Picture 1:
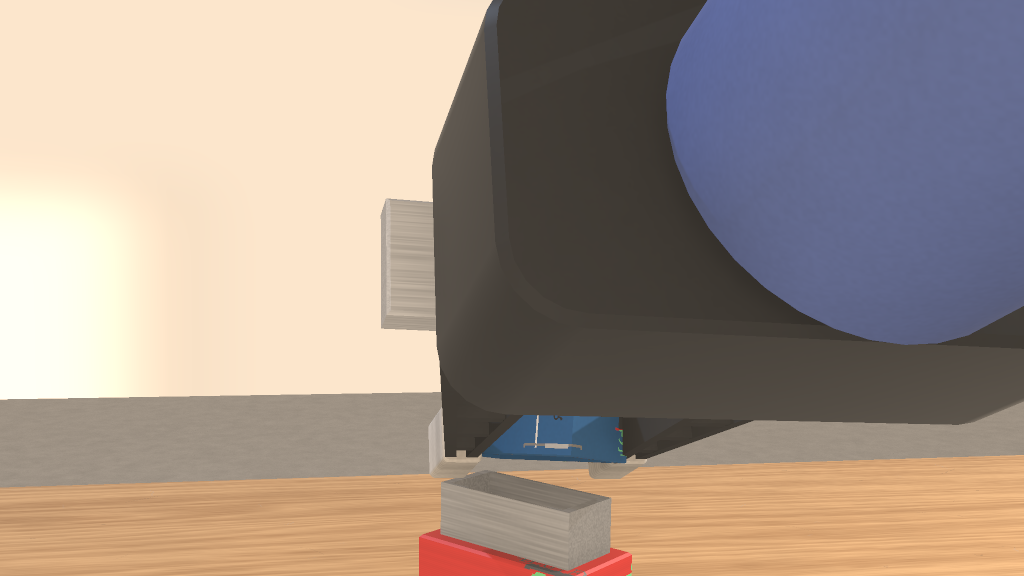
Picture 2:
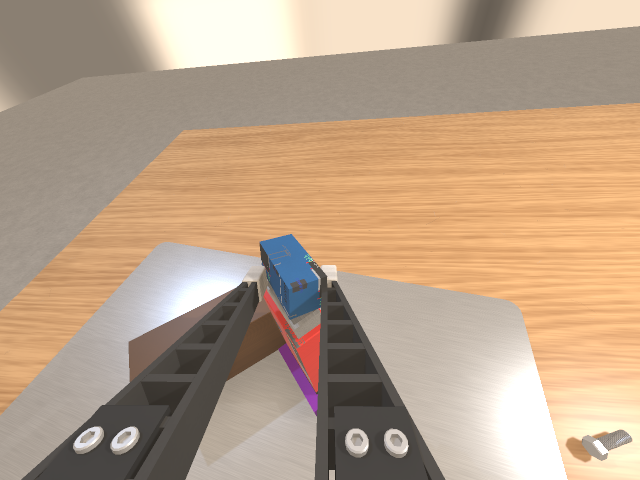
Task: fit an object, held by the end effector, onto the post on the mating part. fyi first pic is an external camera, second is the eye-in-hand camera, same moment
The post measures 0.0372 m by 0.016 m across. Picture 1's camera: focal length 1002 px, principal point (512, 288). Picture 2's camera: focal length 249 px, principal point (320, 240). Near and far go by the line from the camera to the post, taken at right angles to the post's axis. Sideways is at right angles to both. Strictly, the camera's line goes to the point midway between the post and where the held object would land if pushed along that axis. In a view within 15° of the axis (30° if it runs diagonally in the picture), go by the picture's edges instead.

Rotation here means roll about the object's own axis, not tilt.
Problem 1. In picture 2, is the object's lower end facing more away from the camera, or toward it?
away
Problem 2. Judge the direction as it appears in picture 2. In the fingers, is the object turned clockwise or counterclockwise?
counterclockwise
